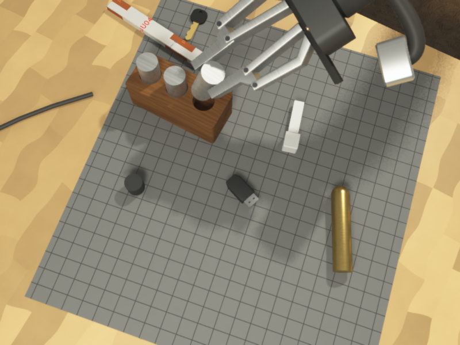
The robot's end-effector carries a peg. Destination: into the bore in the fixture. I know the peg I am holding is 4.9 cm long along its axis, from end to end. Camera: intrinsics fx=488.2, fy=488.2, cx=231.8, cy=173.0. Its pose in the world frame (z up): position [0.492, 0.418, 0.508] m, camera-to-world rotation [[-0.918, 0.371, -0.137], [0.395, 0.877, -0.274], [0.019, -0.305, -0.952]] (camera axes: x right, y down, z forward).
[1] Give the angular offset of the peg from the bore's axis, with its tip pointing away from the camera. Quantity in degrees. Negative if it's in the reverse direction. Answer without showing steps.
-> +9
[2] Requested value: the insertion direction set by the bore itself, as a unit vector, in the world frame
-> [0.00, 0.00, -1.00]
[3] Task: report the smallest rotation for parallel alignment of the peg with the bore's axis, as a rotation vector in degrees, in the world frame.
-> [13, 10, 0]
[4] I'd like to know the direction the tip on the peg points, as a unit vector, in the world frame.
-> [0.17, -0.22, -0.96]
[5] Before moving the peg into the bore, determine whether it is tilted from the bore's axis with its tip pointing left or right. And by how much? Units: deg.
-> Left, 13°
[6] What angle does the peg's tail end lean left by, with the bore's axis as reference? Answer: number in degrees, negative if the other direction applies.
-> -13
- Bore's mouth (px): [203, 100]
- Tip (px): [202, 90]
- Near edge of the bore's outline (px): [204, 111]
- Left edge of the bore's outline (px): [192, 101]
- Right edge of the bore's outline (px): [214, 100]
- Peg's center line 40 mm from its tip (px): [211, 76]
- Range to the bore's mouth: 51.8 cm
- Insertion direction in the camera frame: [-0.02, 0.31, 0.95]
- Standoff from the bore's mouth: 2.53 cm
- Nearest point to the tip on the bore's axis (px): [202, 89]
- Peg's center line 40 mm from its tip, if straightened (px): [200, 69]
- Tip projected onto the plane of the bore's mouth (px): [203, 101]
